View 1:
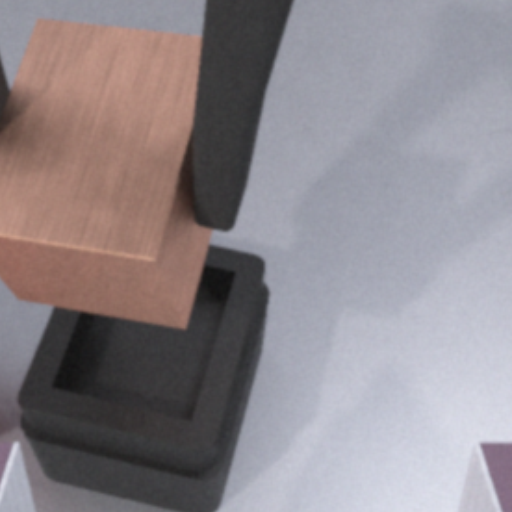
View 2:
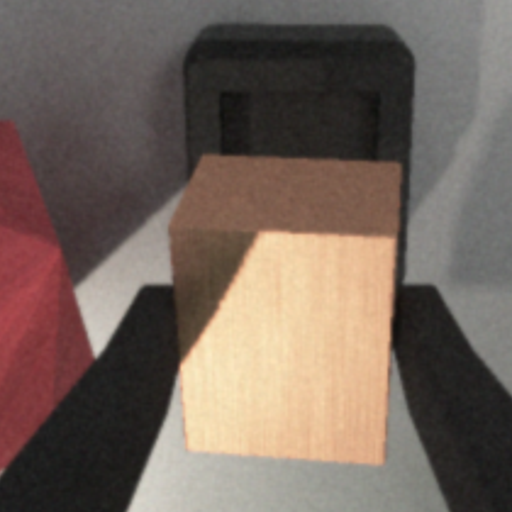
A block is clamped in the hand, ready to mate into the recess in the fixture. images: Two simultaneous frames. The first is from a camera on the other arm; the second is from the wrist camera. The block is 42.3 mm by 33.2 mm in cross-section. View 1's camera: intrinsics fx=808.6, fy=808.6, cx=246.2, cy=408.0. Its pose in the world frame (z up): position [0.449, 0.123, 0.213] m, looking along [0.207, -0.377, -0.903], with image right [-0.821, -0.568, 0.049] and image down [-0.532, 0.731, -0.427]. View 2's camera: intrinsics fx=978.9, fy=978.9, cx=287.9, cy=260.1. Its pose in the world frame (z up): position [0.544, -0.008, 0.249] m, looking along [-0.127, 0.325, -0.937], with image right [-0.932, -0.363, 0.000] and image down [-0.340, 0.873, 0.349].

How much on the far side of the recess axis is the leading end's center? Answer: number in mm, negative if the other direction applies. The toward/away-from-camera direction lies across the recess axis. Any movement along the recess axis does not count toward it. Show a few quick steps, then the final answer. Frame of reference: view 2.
View 2: leading end at (301, 268), recess at (299, 189)
View 1: leading end at (131, 216), recess at (147, 327)
Let g be the gap along the axis, d the offset away from view 2's camera, and s the offset to the right in view 2
s ≈ 0.0 mm
In view 2 it looks 13.9 mm out along the axis: 0.28 g + 0.96 d = 13.9
In view 1 it looks 21.5 mm out along the axis: 0.52 g - 0.8 d - 0.29 s = 21.5
Solving: g = 43.9 mm, d = 1.7 mm
So: 1.7
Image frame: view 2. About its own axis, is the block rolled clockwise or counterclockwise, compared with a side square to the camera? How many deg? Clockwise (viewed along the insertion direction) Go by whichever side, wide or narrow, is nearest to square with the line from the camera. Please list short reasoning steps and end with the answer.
Across its leading end, its midline runs from (209, 263) to (395, 273)
Square to the camera, that would run from (210, 247) to (393, 288)
So it's rolled about 11° counterclockwise
So: 11° counterclockwise
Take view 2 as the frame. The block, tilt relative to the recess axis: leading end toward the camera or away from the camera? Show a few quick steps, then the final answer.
If it were straight, the block would be seen about 21° from end-on
It's seen about 30° from end-on
Its tail end leans 30 - 21 = 9° away from the camera, so its leading end points toward the camera
So: toward
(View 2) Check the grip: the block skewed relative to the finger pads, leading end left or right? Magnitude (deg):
7° right
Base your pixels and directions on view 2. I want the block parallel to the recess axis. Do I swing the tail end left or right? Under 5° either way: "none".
right
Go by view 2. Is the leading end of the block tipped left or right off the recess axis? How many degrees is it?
7° right
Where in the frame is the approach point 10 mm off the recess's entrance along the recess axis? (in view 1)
(144, 304)
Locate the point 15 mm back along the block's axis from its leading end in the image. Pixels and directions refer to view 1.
(110, 171)
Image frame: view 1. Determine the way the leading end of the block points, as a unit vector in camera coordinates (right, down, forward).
[0.11, 0.31, 0.94]
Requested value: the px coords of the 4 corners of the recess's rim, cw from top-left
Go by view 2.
(219, 91), (380, 91), (373, 281), (223, 281)
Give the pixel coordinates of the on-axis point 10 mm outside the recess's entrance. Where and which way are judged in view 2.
(299, 203)
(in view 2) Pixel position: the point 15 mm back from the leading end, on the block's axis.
(291, 313)
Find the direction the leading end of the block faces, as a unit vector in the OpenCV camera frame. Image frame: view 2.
[0.12, -0.49, 0.86]
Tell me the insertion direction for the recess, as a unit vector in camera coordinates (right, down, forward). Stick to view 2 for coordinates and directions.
[0.00, -0.35, 0.94]
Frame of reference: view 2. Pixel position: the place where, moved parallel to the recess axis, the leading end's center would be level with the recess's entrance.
(299, 196)
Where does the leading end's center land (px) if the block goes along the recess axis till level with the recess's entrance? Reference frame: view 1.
(145, 332)
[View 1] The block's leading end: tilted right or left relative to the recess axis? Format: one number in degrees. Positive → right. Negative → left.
10
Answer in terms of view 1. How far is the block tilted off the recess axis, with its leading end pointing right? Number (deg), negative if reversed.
10
